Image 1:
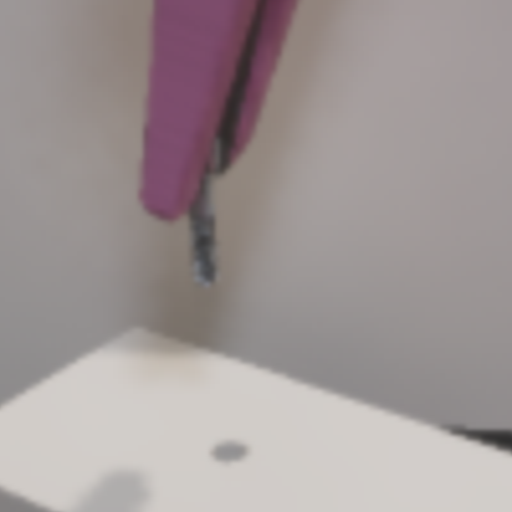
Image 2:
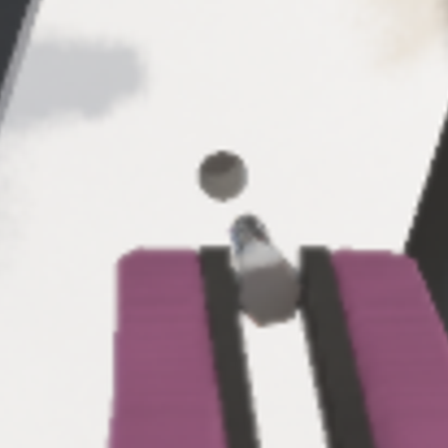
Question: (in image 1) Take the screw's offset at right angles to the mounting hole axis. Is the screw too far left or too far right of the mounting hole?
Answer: left
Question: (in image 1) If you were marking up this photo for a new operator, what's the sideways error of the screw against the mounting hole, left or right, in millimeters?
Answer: Left, 1 mm
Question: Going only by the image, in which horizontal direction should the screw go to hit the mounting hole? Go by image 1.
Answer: Rightward
